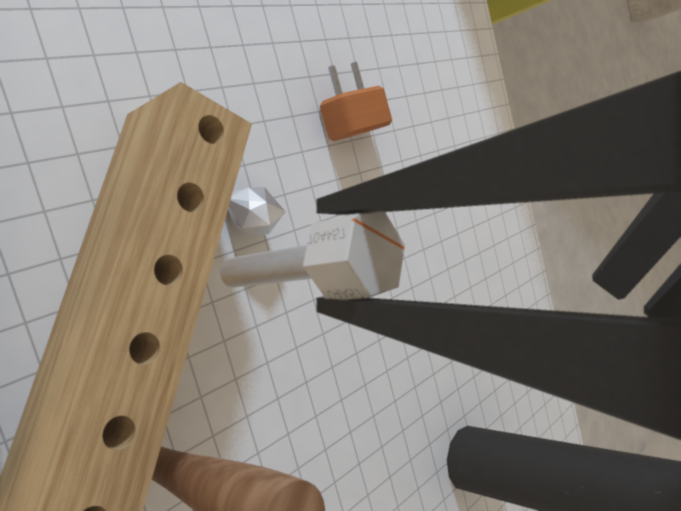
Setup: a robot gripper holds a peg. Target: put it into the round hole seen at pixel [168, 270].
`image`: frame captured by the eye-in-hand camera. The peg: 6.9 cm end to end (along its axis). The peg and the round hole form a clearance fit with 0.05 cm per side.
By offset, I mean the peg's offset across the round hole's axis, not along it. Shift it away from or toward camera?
Toward

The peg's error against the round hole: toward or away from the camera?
Away

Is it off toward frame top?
No

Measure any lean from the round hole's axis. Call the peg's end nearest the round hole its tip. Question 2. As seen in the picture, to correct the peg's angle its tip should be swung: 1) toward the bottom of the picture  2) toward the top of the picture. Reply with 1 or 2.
2

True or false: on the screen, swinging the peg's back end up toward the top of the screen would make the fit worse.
True

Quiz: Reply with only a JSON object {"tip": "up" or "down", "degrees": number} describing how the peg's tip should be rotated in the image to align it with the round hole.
{"tip": "up", "degrees": 2}

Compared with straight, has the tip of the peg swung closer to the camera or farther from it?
closer
